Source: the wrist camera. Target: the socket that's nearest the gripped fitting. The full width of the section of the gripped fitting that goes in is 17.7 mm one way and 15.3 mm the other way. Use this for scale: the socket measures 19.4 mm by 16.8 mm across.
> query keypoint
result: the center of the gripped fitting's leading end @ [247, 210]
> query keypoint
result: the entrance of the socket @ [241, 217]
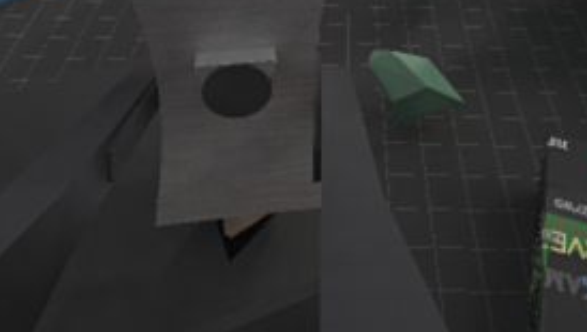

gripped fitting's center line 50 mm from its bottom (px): [237, 47]

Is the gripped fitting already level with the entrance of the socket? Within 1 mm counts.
yes
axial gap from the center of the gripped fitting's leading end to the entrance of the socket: 0.2 mm
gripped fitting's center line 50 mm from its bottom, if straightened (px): [237, 47]
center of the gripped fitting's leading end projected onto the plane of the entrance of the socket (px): [247, 210]

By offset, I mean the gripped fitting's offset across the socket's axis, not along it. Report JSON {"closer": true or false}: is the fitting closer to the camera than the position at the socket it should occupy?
{"closer": false}

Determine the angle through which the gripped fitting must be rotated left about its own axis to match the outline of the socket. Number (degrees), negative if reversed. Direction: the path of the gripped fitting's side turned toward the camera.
-16

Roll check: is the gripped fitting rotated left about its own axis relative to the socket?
yes
